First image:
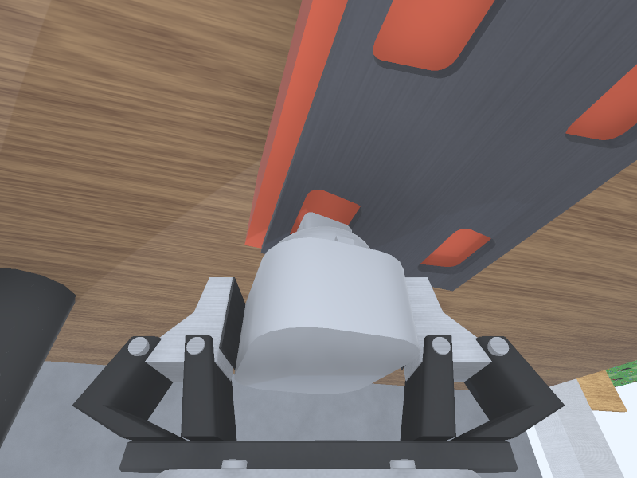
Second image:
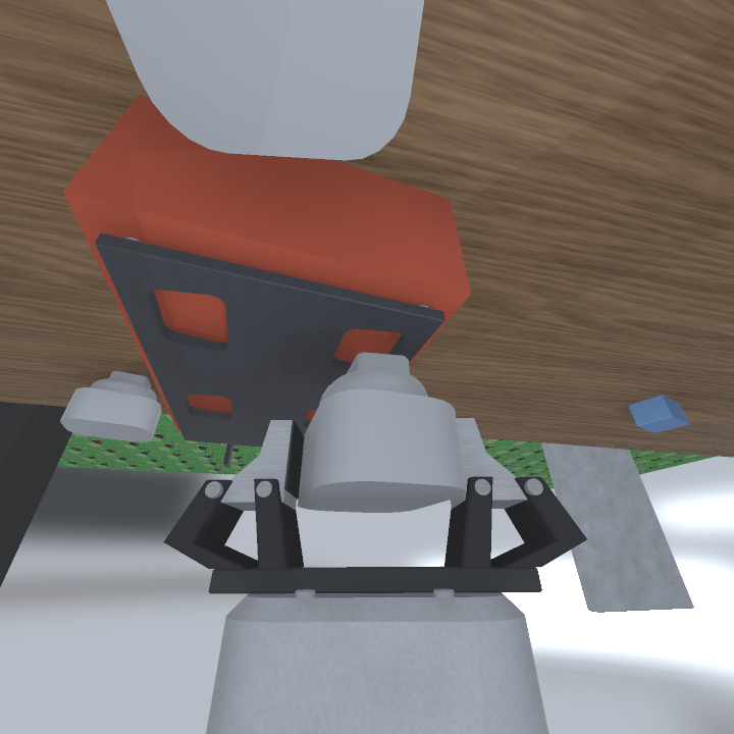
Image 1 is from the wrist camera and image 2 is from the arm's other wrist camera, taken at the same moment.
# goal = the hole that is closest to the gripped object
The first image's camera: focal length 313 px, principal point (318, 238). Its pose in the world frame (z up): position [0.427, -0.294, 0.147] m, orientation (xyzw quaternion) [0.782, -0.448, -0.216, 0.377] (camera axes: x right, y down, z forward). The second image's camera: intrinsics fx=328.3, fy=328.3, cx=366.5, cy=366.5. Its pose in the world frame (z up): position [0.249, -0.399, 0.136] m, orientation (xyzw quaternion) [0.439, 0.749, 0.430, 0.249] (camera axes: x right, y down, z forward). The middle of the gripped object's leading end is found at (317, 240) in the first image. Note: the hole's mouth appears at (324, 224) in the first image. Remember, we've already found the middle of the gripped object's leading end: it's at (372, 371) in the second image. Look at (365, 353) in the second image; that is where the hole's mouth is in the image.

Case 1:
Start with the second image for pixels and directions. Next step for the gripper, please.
Shift the gripped object 3 mm to the left. Then slide it straight in.
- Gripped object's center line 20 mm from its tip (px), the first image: (317, 286)
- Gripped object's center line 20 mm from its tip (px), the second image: (372, 419)
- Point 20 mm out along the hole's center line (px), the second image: (365, 398)
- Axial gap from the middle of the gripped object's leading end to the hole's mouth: 8 mm
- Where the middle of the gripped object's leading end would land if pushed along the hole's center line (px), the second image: (371, 353)
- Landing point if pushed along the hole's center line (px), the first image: (317, 224)

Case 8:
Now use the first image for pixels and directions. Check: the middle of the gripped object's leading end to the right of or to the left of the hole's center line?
Left
